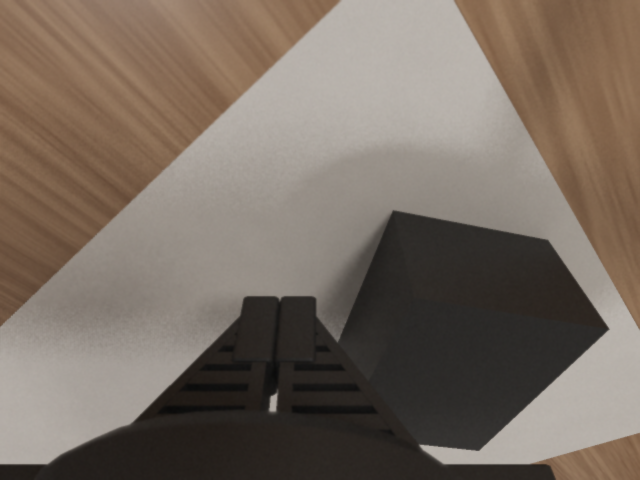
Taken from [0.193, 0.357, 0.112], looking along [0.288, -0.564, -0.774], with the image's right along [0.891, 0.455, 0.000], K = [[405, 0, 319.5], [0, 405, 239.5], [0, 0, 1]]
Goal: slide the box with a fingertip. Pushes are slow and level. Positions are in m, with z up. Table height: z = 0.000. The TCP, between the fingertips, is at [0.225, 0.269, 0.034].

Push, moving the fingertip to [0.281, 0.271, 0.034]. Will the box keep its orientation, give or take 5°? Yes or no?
No
